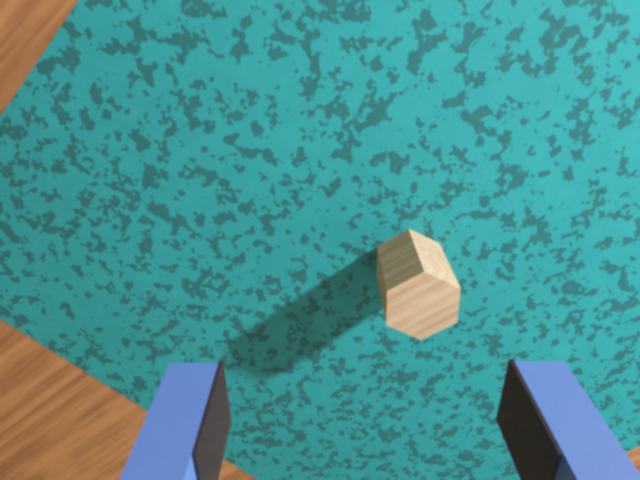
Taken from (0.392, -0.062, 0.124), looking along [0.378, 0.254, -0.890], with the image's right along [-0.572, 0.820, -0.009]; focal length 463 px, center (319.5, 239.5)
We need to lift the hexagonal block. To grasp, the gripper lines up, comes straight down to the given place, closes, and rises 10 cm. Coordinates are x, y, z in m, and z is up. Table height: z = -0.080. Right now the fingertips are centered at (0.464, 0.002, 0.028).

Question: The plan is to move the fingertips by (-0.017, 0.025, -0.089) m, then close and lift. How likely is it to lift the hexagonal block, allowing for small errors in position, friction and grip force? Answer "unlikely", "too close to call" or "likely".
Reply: too close to call

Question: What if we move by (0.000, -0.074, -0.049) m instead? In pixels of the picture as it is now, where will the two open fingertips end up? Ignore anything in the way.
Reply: (60, 185) and (289, 183)

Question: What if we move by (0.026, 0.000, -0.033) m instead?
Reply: (209, 366) and (418, 365)

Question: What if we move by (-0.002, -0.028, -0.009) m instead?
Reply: (148, 319) and (422, 317)
